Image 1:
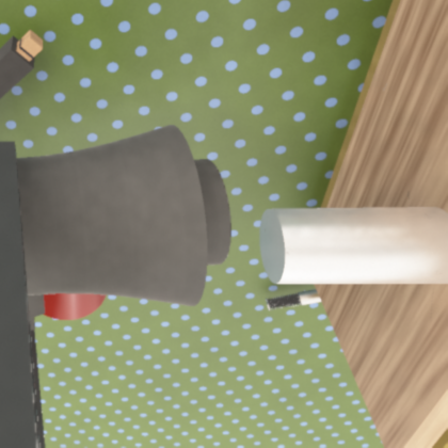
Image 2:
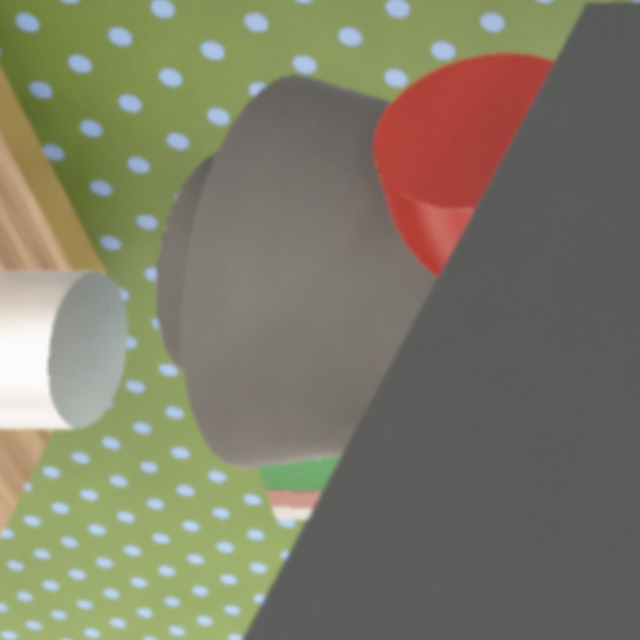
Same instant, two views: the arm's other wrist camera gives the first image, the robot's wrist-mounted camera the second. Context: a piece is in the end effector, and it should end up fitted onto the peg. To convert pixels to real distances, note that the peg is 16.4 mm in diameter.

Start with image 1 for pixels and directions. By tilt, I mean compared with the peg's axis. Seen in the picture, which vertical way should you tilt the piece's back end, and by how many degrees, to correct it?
Up, 3.9°
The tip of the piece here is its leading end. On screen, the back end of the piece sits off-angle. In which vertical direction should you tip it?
Up
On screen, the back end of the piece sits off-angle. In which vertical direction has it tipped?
Down
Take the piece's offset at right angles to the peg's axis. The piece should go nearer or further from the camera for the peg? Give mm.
Nearer, 8.4 mm.
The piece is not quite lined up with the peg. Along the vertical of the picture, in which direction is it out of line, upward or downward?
Upward
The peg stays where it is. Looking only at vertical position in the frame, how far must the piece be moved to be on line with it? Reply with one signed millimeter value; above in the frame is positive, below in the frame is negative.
-8.1 mm
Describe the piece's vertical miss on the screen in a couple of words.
Too far up
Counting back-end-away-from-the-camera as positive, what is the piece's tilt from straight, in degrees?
-4.1 degrees
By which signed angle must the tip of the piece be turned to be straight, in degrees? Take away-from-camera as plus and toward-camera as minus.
-4.1°
